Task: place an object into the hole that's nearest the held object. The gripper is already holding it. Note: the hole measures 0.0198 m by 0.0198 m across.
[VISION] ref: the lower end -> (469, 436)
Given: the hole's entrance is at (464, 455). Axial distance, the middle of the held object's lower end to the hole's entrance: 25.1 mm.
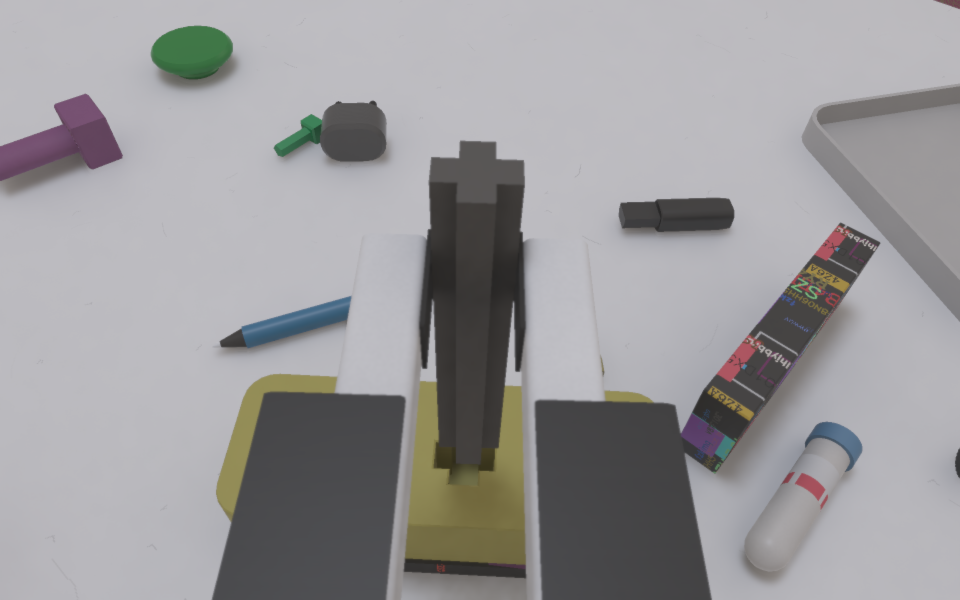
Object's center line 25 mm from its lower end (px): (470, 390)
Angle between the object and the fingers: 90 deg
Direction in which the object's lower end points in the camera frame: [-0.03, 0.64, 0.77]
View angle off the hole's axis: 27 deg
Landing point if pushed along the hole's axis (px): (467, 474)
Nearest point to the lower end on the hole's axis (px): (465, 416)

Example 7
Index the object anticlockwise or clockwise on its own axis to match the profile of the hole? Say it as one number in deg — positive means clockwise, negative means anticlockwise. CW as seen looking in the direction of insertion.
2

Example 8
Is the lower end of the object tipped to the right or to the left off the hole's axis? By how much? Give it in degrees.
0 deg

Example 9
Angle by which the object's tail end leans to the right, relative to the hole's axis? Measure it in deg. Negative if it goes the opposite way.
0

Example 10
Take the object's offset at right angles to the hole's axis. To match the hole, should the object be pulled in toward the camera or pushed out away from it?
Pushed out

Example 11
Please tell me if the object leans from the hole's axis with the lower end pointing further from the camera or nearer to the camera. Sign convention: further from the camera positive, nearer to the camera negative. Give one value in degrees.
0
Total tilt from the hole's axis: 0 deg
